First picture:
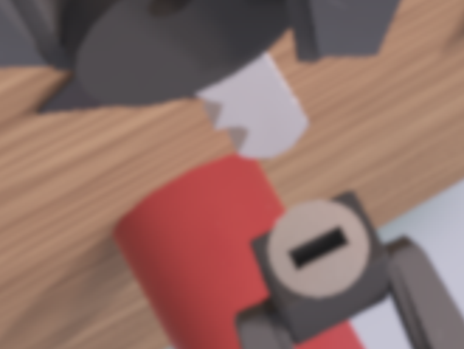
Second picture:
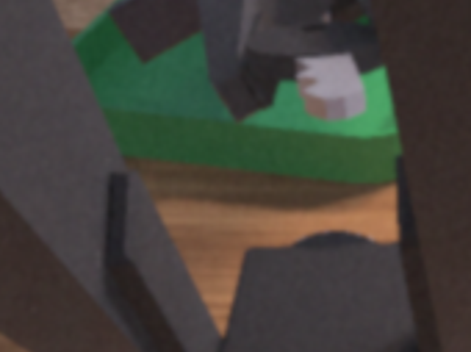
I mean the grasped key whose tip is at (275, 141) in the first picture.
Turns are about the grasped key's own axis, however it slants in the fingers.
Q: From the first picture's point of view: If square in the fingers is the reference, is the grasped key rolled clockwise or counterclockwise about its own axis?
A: counterclockwise

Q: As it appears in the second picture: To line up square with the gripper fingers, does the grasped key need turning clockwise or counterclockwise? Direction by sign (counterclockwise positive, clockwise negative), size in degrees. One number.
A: 26
